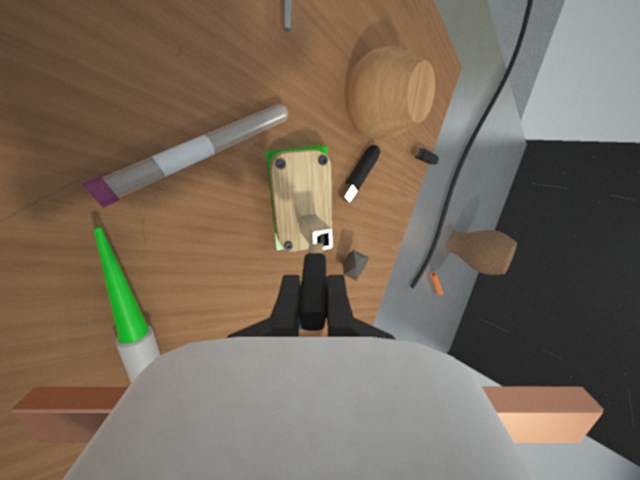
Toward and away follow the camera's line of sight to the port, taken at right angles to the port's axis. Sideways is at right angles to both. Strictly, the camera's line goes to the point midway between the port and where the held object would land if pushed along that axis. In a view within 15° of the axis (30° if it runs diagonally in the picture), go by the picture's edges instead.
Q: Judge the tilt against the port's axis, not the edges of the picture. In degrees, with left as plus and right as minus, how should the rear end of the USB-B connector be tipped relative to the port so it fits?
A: -17°
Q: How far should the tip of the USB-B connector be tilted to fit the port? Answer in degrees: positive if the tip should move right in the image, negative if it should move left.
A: -17°
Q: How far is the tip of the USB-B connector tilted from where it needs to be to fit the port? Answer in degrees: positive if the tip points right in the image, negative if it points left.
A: +17°
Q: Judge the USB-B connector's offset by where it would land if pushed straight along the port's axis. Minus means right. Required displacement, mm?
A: -6.4 mm
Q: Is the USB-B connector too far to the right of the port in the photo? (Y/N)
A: N
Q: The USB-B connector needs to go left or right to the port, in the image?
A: Right
